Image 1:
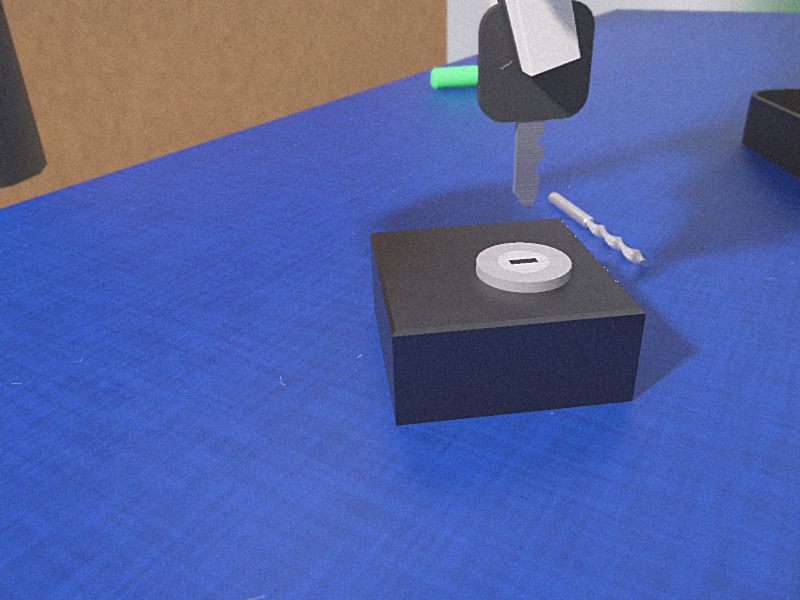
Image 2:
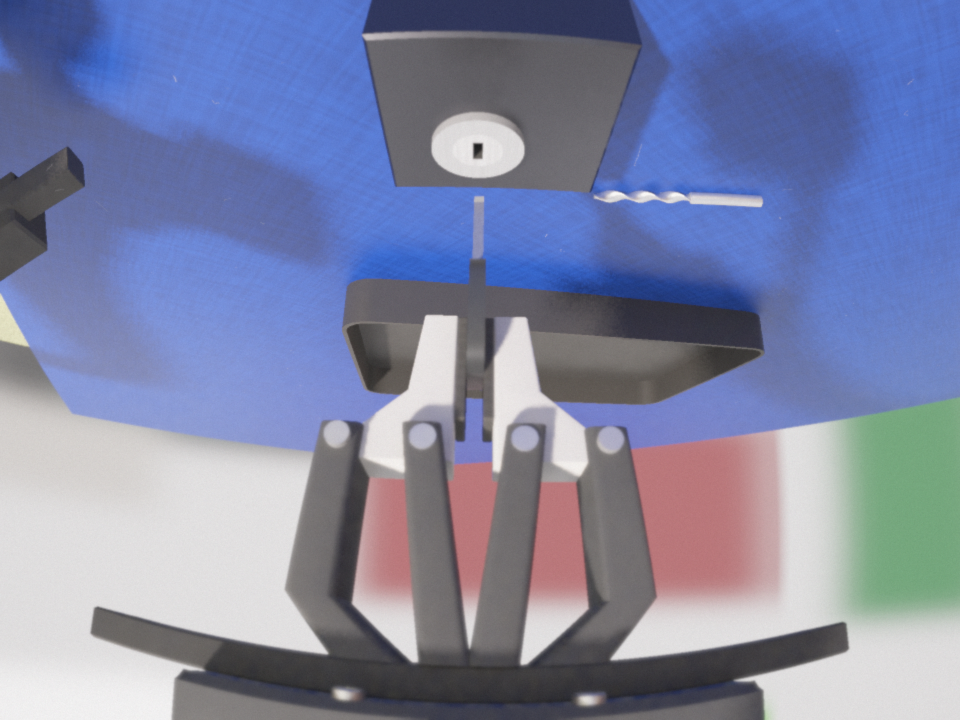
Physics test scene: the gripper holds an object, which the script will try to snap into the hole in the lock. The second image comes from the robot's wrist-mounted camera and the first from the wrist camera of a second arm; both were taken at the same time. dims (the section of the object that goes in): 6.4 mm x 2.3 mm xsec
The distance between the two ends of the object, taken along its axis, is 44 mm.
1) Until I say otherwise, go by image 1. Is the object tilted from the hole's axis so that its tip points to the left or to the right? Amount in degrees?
0°
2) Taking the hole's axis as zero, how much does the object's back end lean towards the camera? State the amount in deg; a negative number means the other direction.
0
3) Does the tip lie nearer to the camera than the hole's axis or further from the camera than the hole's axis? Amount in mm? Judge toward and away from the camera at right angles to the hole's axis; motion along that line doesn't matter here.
further, 0.6 mm
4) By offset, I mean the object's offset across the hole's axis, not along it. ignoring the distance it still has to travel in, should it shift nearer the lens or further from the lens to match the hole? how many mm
nearer the lens, 0.6 mm
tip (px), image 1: x=526, y=204
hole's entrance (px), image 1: x=523, y=261
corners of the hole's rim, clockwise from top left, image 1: x=508, y=260, x=535, y=257, x=538, y=262, x=511, y=264
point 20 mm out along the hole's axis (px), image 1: x=527, y=182
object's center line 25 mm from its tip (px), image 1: x=532, y=95
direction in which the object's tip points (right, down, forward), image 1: [0.03, 0.88, 0.47]
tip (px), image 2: x=479, y=198
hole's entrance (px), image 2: x=477, y=151
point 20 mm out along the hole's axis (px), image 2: x=476, y=218
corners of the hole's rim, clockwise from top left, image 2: x=472, y=142, x=483, y=142, x=483, y=159, x=472, y=159
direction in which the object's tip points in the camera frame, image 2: [0.02, -0.96, 0.27]
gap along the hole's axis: 14.5 mm
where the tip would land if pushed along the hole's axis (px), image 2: x=480, y=151
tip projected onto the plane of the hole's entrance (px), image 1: x=523, y=260
